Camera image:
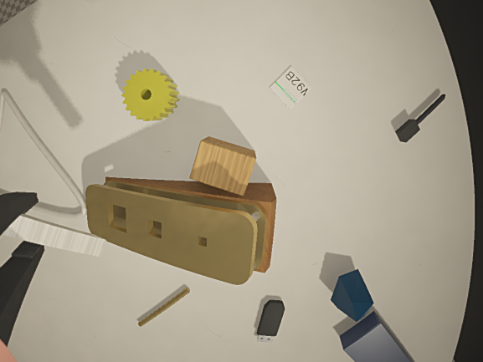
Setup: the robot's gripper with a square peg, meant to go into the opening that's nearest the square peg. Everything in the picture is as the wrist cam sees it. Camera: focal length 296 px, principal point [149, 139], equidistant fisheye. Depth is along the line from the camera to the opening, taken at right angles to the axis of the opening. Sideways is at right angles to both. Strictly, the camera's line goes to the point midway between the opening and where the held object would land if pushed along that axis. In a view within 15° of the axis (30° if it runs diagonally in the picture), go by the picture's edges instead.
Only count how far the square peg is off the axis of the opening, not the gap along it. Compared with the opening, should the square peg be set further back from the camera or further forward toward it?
Further forward
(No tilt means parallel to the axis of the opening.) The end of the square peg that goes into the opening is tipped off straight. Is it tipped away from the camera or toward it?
away
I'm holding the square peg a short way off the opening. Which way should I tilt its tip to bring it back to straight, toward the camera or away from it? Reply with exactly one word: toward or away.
toward
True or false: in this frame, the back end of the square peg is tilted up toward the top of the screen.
True
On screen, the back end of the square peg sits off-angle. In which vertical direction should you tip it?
Down
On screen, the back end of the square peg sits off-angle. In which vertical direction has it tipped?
Up
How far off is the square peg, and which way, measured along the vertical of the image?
4 mm toward the top
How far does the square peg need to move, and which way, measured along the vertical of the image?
4 mm toward the bottom
